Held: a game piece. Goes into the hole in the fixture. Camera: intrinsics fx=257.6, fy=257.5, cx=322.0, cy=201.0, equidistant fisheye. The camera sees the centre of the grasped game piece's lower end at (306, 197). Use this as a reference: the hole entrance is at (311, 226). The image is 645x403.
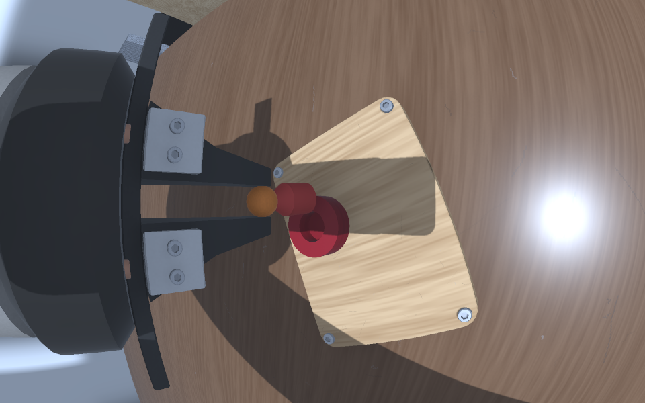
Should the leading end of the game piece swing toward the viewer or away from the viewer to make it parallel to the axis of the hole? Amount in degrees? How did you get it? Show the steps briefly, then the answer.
Leading end at (306, 197)
20 mm back along its center line: (267, 200)
If it were straight, that would be at (272, 196)
The difference has a component of 6.2 px away from the viewer
At about 1.84 px/mm, that's 6.2 / 1.84 = 3.4 mm
Its back end leans asin(3.4 / 20) = 10° that way, so its leading end points toward the viewer
Answer: 10 deg away
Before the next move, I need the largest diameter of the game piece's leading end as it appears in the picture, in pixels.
28
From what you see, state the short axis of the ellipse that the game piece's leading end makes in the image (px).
19
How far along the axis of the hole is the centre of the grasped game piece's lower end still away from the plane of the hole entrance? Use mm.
3.1 mm
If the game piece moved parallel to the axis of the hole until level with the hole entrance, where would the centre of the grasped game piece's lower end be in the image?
(310, 198)
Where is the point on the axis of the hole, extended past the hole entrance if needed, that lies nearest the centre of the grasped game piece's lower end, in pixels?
(307, 227)
